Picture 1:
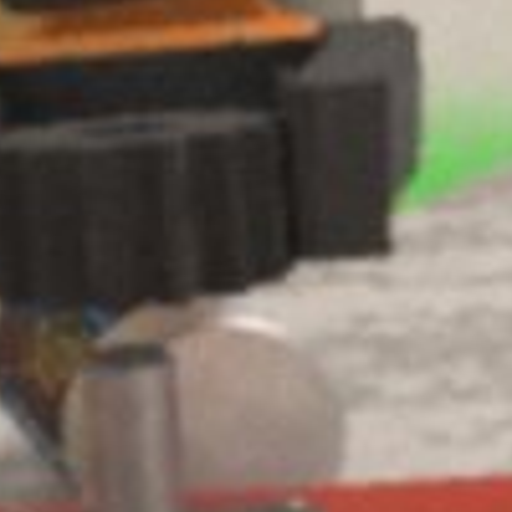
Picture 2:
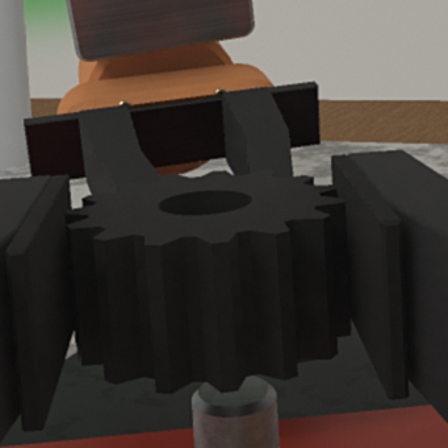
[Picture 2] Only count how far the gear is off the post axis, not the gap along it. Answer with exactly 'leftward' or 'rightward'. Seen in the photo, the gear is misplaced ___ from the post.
leftward
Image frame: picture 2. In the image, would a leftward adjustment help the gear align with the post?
No
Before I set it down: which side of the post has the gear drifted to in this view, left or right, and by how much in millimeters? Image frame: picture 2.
Left, 2 millimeters
